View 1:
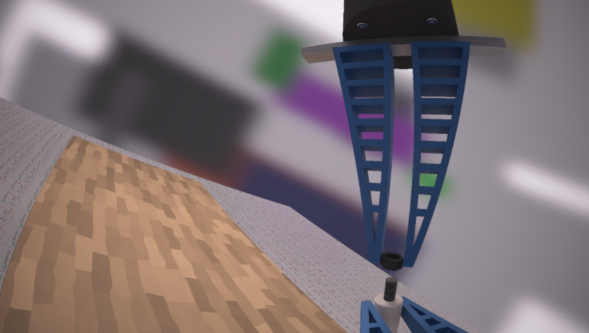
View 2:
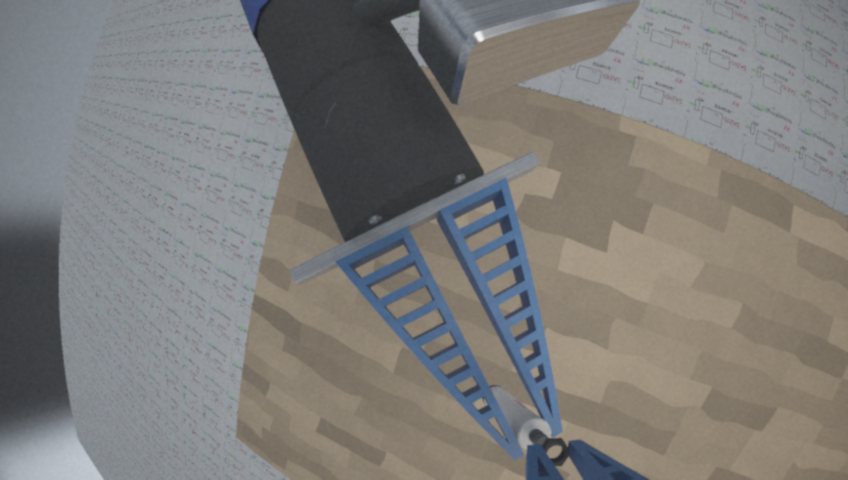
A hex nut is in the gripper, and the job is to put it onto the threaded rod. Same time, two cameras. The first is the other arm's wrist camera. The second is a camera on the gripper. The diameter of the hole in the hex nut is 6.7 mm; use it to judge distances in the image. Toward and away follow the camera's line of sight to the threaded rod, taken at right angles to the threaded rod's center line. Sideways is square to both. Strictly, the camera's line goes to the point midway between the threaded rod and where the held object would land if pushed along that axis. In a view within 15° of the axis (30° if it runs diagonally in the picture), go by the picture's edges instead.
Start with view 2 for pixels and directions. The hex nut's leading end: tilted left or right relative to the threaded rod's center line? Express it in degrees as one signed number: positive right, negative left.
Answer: 8
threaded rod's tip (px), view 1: [391, 279]
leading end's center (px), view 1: [390, 266]
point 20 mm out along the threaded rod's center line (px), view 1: [396, 239]
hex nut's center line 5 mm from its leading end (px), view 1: [393, 256]
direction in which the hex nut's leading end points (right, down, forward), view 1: [-0.11, 0.99, 0.10]
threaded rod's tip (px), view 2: [543, 443]
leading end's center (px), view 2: [552, 449]
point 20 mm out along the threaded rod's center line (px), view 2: [562, 460]
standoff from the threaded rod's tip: 6.4 mm
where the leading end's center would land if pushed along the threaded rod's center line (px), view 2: [546, 444]
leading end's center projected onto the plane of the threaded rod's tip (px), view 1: [389, 278]
